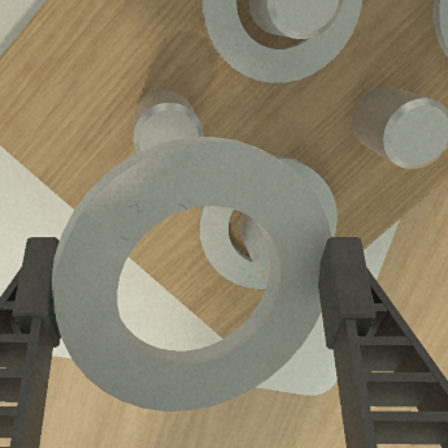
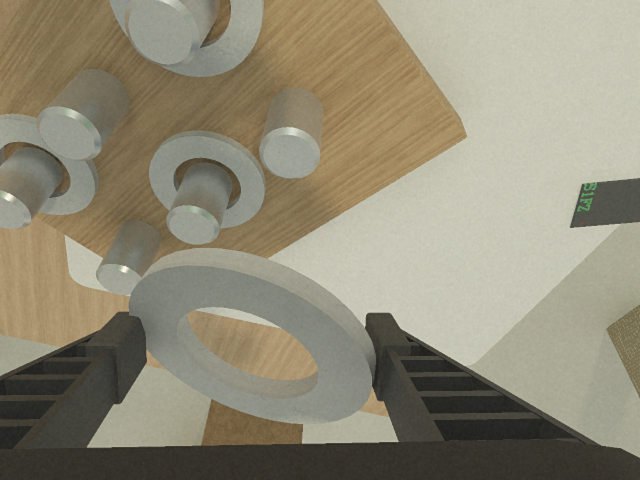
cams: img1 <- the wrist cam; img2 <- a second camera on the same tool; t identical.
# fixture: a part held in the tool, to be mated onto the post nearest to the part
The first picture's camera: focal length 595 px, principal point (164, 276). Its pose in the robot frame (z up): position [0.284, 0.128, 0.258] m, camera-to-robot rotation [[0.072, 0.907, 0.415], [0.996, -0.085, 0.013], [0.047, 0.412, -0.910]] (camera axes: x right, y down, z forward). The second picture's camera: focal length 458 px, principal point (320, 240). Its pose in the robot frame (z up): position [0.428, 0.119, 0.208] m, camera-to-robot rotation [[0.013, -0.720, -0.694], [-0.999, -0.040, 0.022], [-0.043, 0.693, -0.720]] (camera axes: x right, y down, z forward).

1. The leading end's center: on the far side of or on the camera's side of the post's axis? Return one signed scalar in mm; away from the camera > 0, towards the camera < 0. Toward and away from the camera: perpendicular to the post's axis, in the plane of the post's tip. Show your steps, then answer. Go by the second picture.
Leading end at (254, 338), post at (289, 157)
Gap along the axis ≈ 90.6 mm
Pushed straight on, it lands at (289, 135)
Its miss has a component of 21.4 px towards the camera
Scale that way ≈ 2.21 px/mm
Offset = 21.4 / 2.21 = 9.7 mm
Final answer: -9.7
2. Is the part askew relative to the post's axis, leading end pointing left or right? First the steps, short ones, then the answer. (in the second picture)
Leading end at (254, 338)
10 mm back along its center line: (238, 375)
If it were straight, that would be at (248, 376)
The difference has a component of 10.2 px left
At about 4.57 px/mm, that's 10.2 / 4.57 = 2.2 mm
Its back end leans asin(2.2 / 10) = 13° that way, so its leading end points right
Final answer: Right
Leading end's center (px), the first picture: (193, 278)
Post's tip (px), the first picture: (169, 140)
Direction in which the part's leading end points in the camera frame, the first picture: [-0.27, -0.40, 0.88]
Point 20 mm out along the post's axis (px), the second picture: (284, 188)
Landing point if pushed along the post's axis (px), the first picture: (169, 168)
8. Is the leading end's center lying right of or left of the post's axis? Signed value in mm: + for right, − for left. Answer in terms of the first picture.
+0.2
